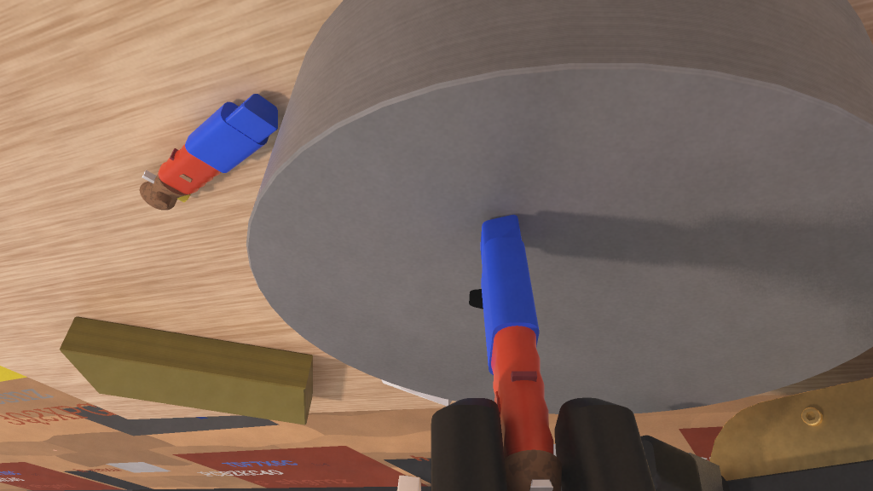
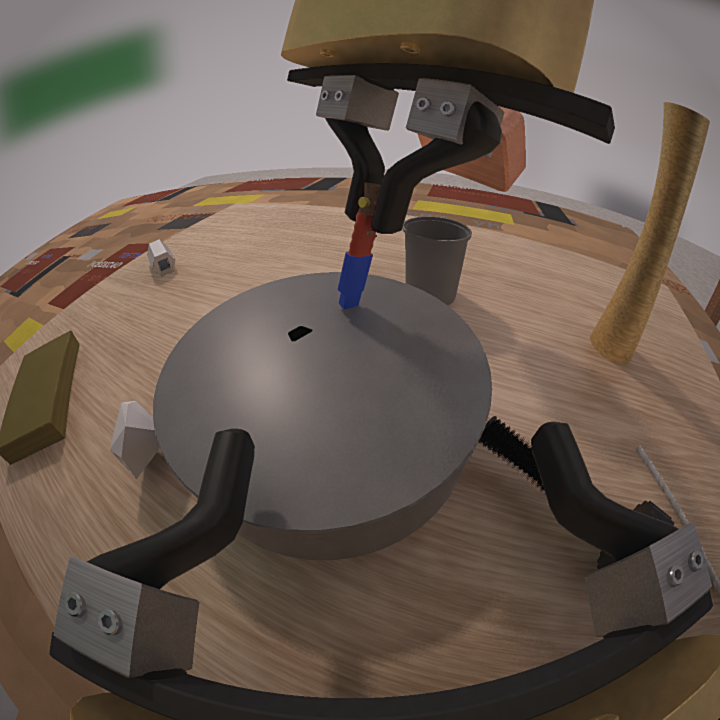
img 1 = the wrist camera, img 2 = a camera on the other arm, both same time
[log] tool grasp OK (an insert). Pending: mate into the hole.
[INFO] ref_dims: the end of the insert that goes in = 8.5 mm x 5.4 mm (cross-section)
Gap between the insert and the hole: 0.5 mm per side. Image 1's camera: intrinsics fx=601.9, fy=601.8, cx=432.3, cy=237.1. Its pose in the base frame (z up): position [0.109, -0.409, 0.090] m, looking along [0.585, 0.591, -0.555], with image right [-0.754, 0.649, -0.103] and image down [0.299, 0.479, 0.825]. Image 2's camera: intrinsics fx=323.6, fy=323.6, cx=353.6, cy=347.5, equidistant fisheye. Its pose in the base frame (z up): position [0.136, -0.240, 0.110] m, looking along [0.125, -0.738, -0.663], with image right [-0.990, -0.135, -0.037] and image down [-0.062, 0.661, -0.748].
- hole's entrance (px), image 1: [486, 299]
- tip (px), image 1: [498, 234]
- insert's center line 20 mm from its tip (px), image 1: [511, 336]
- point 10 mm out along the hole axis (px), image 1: [483, 348]
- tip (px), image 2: [347, 304]
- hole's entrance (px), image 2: [298, 332]
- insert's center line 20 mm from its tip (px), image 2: [358, 259]
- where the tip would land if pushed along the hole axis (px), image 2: [347, 307]
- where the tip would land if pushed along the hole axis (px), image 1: [498, 227]
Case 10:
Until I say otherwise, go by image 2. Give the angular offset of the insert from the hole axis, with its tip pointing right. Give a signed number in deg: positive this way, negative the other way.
-15
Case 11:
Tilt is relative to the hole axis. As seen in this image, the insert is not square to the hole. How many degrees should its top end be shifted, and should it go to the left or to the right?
15 degrees, to the left
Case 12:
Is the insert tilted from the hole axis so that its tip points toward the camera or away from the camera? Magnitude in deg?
3 degrees toward
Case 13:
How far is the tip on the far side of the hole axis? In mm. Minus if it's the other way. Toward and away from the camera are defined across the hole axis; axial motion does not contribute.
+13
